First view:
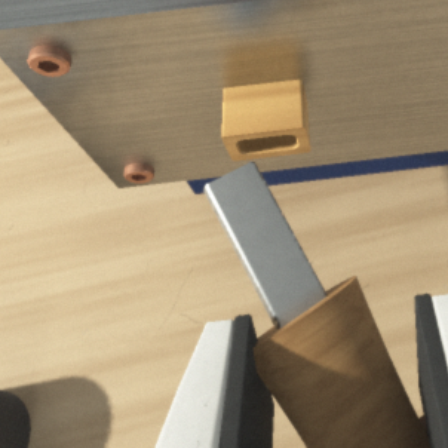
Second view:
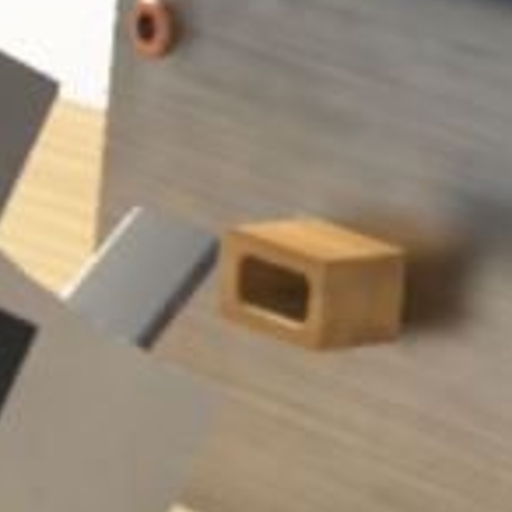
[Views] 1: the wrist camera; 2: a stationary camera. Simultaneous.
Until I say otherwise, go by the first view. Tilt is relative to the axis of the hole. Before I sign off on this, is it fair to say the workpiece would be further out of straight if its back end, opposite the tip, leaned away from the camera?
Yes
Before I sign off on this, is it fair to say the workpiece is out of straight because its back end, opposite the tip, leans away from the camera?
Yes
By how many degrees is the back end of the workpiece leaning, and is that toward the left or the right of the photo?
28°, toward the right.
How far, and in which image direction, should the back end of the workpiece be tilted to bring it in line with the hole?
28° to the left
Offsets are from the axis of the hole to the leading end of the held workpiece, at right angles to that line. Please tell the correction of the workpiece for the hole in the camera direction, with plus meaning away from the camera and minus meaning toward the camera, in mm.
+2.5 mm
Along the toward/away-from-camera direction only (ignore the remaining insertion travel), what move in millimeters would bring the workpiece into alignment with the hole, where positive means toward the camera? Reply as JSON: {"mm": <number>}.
{"mm": -2.5}
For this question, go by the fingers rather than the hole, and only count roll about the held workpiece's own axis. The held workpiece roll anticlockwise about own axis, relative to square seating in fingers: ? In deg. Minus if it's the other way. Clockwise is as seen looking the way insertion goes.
-23
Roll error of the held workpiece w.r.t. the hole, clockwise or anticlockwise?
clockwise
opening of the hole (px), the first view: (267, 144)
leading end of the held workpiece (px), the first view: (228, 174)
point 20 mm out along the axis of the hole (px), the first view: (270, 306)
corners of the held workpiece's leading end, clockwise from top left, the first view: (204, 185), (254, 159), (250, 164), (202, 190)
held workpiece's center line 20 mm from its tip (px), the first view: (311, 330)
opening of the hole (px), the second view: (271, 289)
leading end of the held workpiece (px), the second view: (177, 234)
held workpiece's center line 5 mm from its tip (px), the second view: (145, 274)
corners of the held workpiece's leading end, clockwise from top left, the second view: (135, 202), (223, 237), (218, 266), (131, 232)
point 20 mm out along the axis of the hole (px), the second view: (36, 317)
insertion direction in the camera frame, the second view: [0.66, -0.09, 0.75]
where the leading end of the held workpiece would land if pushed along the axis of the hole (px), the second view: (237, 228)
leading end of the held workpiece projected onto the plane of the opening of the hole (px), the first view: (229, 135)
